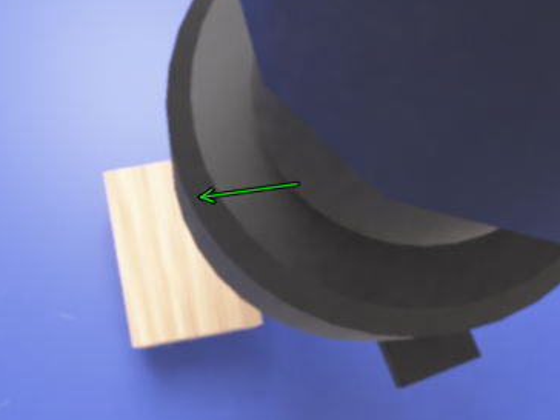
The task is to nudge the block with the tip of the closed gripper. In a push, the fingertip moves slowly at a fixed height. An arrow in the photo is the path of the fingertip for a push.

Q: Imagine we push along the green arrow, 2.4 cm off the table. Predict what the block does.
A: It slides, and turns counterclockwise by about 20° (seen from above).
